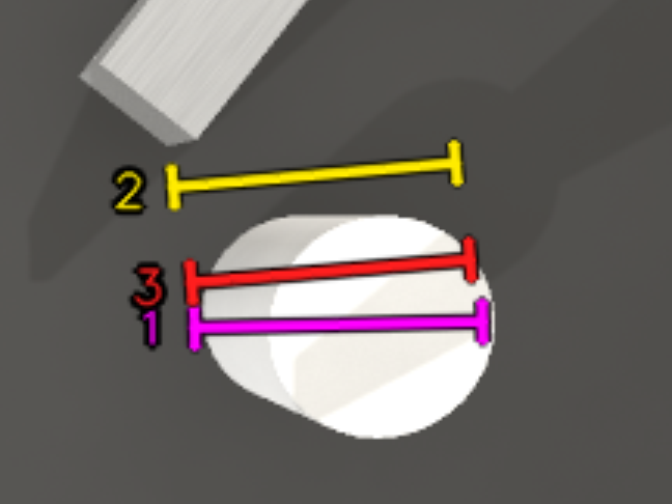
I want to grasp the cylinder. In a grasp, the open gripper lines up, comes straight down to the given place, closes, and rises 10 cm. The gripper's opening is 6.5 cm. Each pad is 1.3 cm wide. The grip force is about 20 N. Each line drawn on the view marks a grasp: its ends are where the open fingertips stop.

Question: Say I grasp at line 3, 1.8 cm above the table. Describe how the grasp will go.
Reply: It's held firmly, and lifts cleanly.
